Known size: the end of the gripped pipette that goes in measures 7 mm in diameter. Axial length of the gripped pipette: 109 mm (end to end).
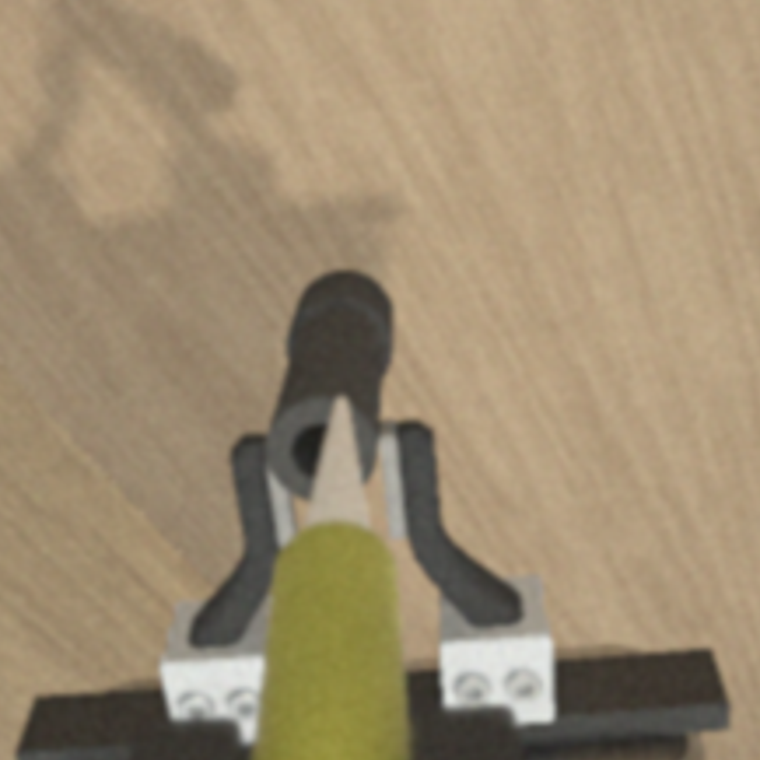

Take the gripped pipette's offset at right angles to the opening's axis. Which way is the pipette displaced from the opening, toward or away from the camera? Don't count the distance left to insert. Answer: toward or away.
toward
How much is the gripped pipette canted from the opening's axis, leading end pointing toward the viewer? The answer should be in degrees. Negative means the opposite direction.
-1
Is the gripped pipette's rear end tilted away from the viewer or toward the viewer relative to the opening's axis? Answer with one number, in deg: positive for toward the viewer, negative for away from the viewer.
+1
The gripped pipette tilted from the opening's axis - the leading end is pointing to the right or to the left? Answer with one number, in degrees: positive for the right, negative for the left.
-2
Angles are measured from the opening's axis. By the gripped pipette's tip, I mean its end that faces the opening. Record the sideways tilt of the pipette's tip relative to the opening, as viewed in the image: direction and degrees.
Left, 2°
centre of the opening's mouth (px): [321, 452]
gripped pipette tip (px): [341, 402]
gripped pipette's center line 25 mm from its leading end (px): [338, 478]
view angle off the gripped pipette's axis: 18°
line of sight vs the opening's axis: 21°
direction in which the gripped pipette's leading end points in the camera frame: [-0.02, -0.43, 0.90]
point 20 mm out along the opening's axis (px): [311, 511]
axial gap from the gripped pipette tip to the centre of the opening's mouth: 0.017 m
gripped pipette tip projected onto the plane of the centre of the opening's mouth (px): [347, 360]
